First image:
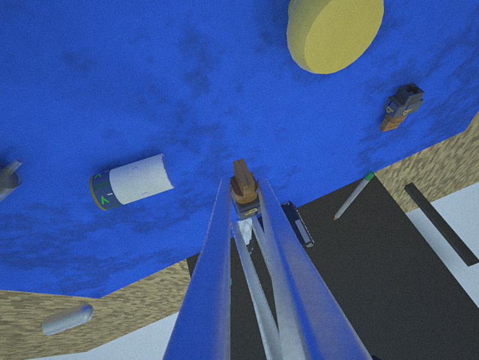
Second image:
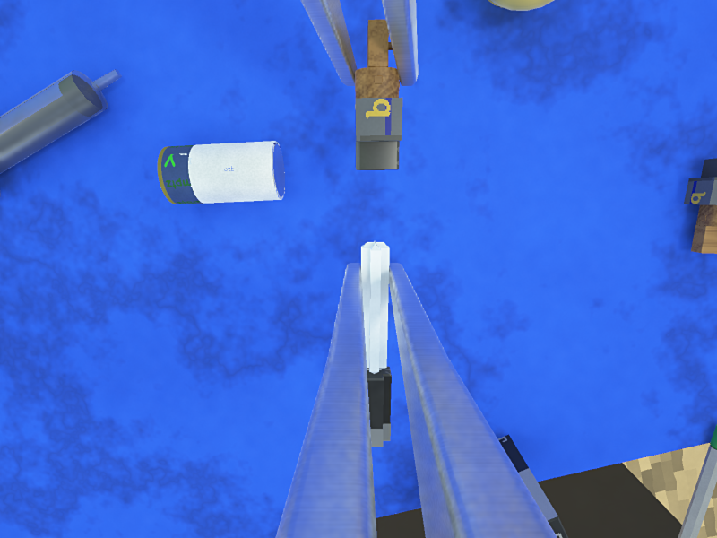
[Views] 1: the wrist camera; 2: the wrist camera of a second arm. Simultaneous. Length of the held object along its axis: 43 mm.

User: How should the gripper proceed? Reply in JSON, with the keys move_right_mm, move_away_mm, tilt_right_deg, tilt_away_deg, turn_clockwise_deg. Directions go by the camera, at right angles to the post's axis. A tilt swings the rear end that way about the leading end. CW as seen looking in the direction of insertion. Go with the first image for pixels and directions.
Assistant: {"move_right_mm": -0.1, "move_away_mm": 0.2, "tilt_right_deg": 1, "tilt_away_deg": 0, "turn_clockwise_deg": 0}
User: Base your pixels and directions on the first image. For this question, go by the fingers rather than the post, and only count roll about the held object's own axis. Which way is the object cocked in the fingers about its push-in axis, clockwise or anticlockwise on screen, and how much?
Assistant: anticlockwise, 20°
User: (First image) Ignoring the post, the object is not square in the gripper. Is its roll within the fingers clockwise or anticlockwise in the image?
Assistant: Anticlockwise
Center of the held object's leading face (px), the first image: (244,206)
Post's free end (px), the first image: (245,219)
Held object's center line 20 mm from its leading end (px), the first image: (244,192)
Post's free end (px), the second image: (375,242)
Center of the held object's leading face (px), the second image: (376,170)
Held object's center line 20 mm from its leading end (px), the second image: (376,107)
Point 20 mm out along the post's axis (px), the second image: (376,184)
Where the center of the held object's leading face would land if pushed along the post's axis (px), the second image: (375,242)
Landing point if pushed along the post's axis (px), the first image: (245,219)
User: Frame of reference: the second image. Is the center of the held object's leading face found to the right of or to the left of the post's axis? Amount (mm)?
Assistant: 0.0 mm
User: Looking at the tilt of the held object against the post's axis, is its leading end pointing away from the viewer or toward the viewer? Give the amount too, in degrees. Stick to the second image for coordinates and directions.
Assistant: 0°
